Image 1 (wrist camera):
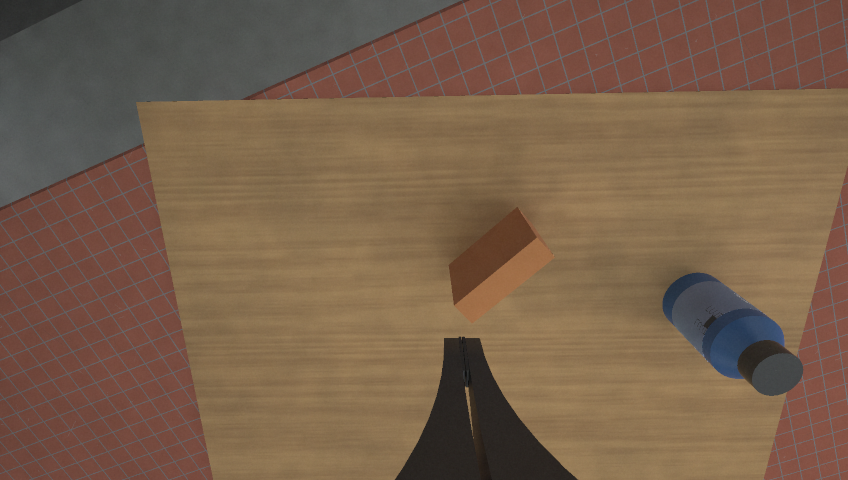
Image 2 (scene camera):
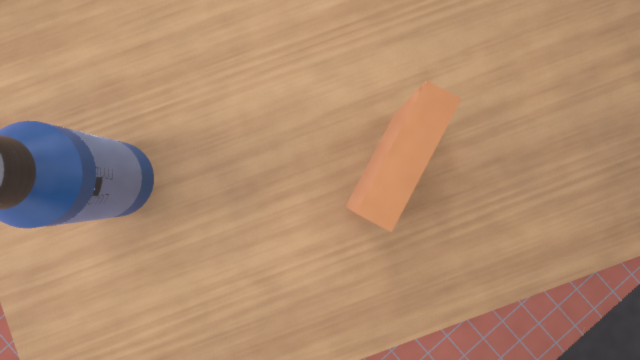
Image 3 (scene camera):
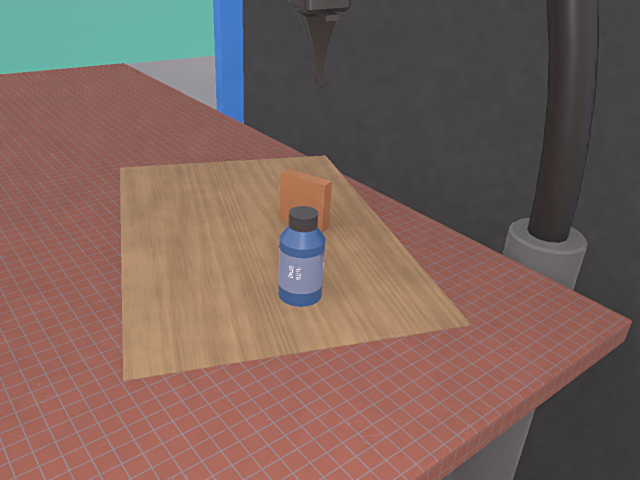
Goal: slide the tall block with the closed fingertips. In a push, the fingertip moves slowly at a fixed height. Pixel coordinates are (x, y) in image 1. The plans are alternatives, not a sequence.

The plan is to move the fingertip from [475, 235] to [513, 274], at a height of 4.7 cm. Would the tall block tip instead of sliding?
Yes.

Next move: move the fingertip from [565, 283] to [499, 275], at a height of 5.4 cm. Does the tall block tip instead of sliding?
Yes.

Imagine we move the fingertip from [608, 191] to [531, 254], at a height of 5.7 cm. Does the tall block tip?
No

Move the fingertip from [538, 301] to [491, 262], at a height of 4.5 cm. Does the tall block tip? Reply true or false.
true

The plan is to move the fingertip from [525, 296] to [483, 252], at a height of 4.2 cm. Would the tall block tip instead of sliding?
Yes.
